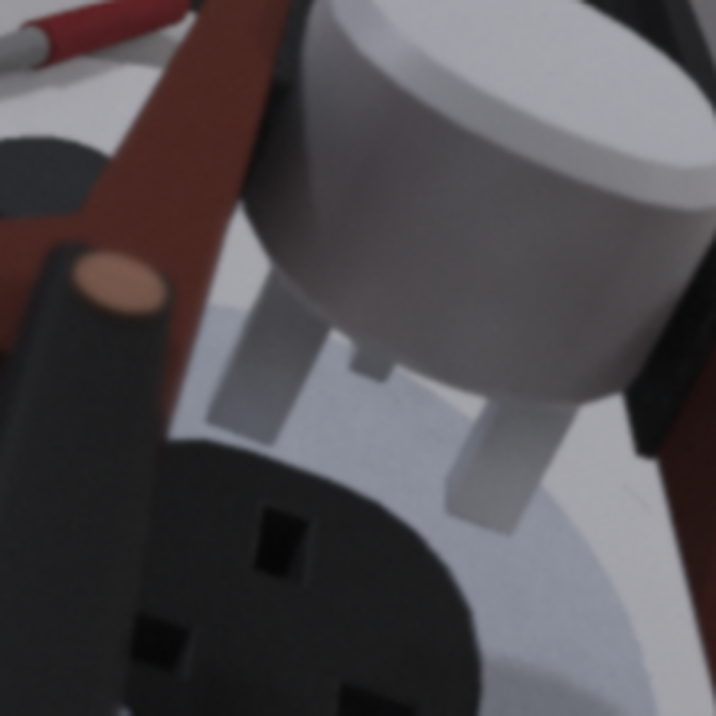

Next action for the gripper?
Move the held workpiece 0.9 mm to the right and 1.3 mm away from the viewer. Then slide it straight in.
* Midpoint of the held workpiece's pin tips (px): (363, 402)
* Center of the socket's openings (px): (275, 596)
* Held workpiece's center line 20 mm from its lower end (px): (455, 219)

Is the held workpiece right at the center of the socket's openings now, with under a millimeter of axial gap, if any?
No
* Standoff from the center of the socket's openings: 23.4 mm
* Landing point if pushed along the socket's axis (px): (263, 600)
